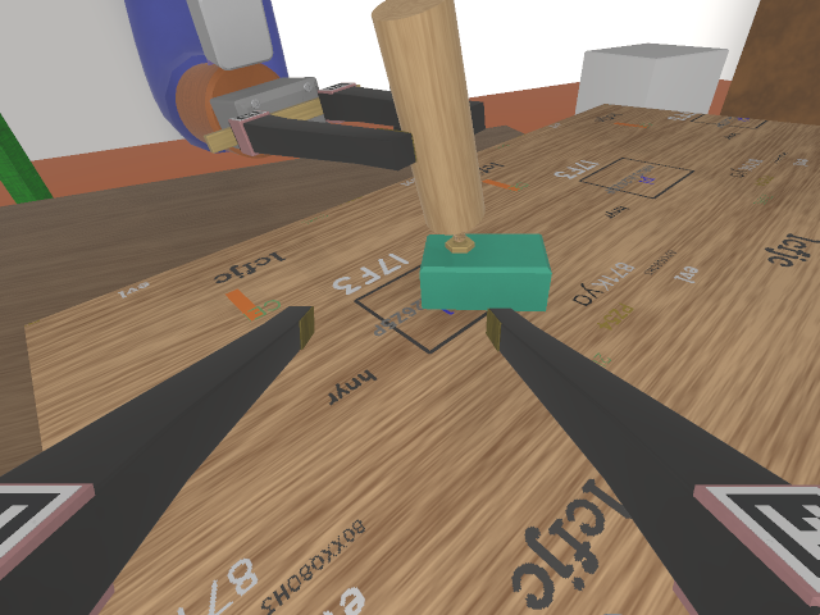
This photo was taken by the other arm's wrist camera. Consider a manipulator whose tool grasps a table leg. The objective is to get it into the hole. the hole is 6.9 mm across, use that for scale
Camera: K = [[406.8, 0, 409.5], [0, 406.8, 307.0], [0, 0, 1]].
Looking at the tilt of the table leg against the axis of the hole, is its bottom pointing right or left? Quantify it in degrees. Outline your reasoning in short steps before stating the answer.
Bottom at [459, 238]
50 mm back along its center line: [440, 143]
If it were straight, that would be at [459, 127]
The difference has a component of 19.0 px left
At about 2.55 px/mm, that's 19.0 / 2.55 = 7.5 mm
Its top leans asin(7.5 / 50) = 9° that way, so its bottom points right
Answer: 9° right

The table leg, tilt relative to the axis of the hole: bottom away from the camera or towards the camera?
Away

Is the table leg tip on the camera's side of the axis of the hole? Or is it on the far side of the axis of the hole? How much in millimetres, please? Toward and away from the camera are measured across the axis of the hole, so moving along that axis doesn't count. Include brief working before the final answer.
Bottom at [459, 238], hole at [459, 241]
Gap along the axis ≈ 3.5 mm
Pushed straight in, it lands at [459, 244]
Its miss has a component of 3.0 px towards the camera
Scale that way ≈ 0.99 px/mm
Offset = 3.0 / 0.99 = 3.0 mm
Answer: 3.0 mm to the camera's side

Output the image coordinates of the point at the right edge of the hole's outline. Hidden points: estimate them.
[467, 241]

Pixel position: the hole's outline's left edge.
[452, 241]

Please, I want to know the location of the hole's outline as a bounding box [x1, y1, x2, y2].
[452, 238, 467, 245]

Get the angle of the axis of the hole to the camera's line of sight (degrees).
62

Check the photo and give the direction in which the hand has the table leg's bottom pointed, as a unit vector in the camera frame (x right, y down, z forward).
[0.24, 0.60, 0.76]
